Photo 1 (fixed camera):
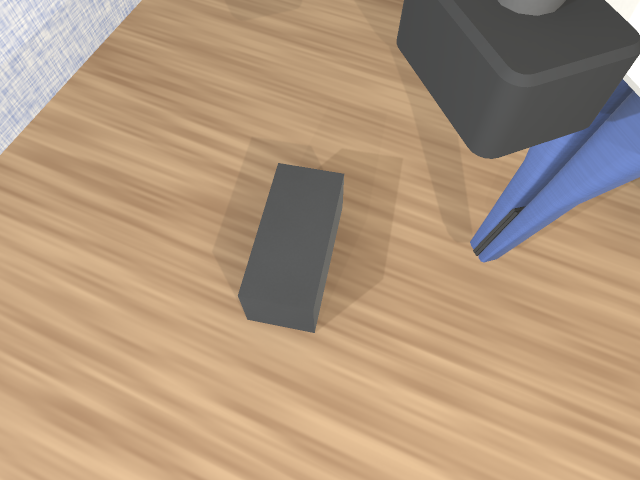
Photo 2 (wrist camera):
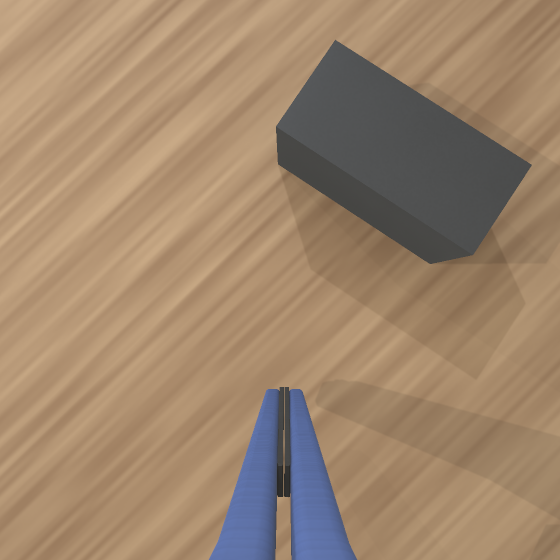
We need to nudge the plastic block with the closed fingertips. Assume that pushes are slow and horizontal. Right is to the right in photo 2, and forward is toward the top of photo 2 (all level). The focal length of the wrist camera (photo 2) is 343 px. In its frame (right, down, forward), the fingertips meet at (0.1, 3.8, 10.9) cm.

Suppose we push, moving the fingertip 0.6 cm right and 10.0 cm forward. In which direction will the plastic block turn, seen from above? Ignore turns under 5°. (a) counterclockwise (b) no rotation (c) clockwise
c
